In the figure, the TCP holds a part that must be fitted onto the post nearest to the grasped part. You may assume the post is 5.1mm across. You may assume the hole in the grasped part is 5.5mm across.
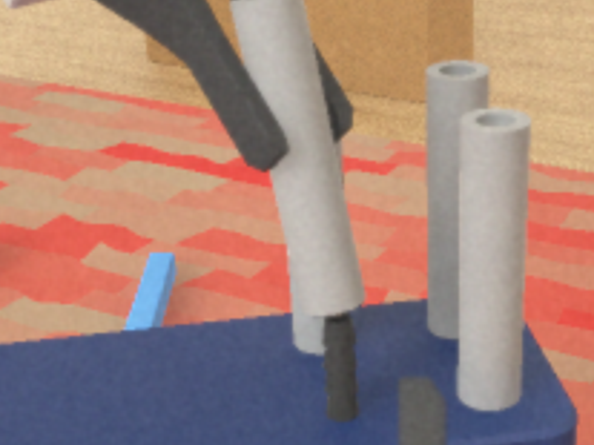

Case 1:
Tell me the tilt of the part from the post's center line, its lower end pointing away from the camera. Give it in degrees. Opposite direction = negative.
-9.1
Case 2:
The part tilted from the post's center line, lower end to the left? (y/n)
No
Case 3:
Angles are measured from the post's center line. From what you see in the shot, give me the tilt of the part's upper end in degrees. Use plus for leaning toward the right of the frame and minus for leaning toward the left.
-9.1°
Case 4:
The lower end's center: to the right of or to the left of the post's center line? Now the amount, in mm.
Left, 0.4 mm
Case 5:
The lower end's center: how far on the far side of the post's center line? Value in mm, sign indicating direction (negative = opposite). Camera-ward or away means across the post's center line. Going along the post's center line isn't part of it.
1.9
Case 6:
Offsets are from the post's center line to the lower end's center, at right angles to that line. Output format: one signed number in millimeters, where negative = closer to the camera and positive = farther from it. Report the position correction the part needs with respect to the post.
-1.9
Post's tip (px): (338, 318)
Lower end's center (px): (334, 305)
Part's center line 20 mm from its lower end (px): (304, 170)
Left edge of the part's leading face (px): (302, 311)
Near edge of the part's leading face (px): (334, 316)
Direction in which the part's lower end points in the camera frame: [0.19, 0.89, 0.41]
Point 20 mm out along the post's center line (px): (331, 187)
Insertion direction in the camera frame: [0.03, 0.84, 0.55]
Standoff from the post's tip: 1.1 mm
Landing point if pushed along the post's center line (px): (334, 312)
